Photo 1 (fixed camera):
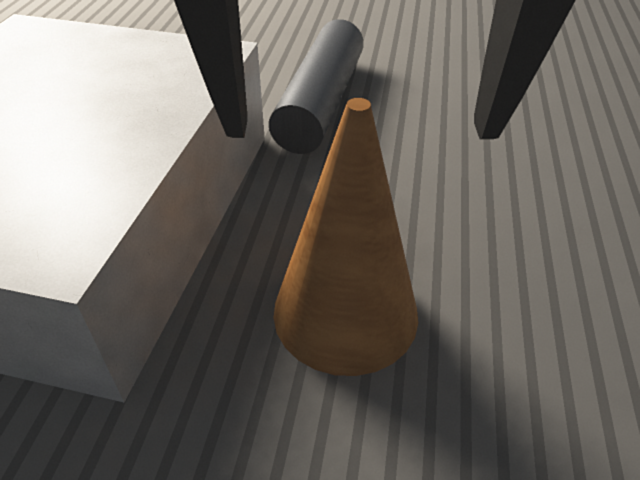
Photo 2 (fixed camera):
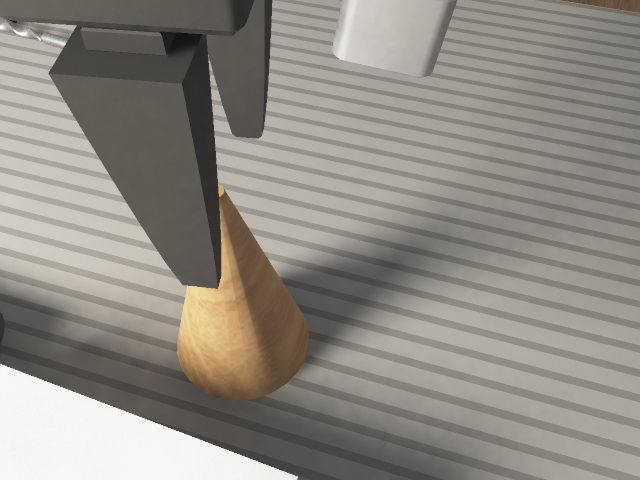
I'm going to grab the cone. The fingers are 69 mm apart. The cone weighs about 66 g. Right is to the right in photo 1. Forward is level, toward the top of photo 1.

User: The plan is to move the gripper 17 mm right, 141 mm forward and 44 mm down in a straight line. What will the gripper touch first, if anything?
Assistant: Nothing
